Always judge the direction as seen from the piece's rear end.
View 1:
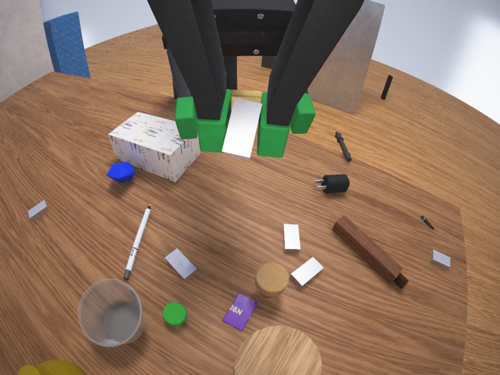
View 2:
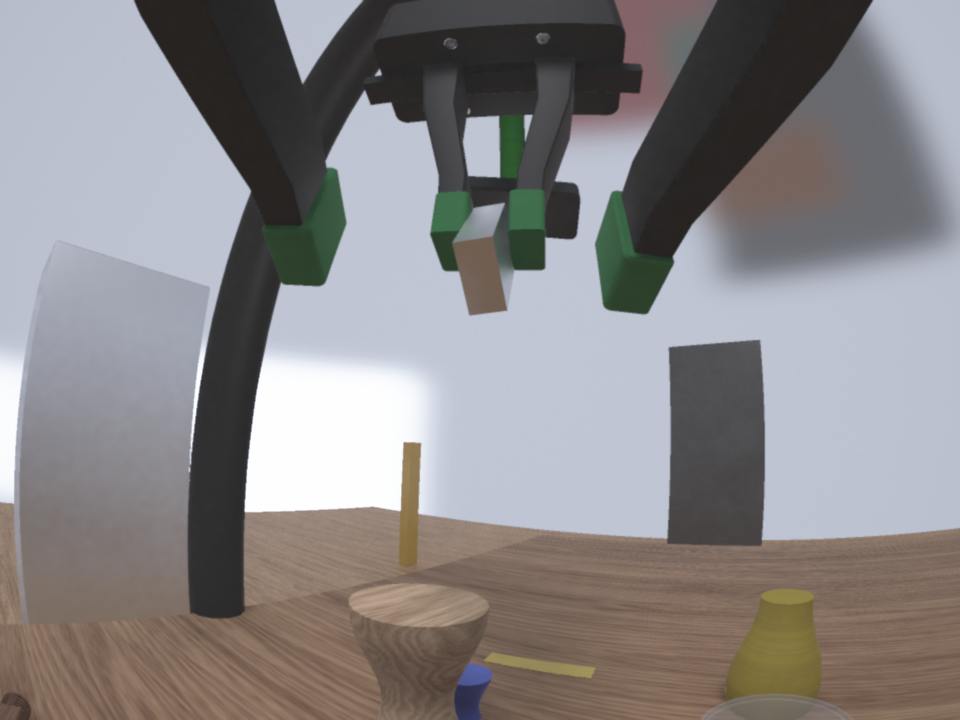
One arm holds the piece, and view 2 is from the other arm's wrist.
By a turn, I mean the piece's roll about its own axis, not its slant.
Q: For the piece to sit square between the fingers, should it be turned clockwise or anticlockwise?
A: Anticlockwise
